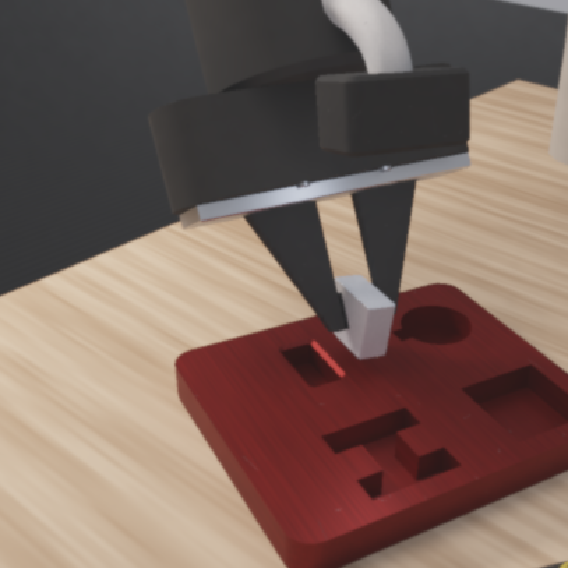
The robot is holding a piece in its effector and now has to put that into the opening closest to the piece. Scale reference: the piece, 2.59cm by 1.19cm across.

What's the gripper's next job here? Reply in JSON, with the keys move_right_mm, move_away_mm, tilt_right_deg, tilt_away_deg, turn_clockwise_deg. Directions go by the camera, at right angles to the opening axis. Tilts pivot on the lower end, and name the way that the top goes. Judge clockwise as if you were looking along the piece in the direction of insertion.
{"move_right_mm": -16.9, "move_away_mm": -5.4, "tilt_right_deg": -7, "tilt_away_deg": -4, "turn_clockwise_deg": 0}

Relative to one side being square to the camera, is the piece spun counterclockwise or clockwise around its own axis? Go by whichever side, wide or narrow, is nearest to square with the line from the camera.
counterclockwise

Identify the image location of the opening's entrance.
(311, 361)

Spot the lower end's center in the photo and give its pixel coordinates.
(355, 340)

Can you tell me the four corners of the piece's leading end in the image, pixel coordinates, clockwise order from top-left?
(326, 325), (351, 322), (386, 355), (359, 359)

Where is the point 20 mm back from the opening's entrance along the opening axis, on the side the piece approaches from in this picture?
(311, 318)

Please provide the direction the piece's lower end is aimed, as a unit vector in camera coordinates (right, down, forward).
[-0.16, 0.86, 0.49]

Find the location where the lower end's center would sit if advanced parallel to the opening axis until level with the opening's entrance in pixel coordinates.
(354, 354)
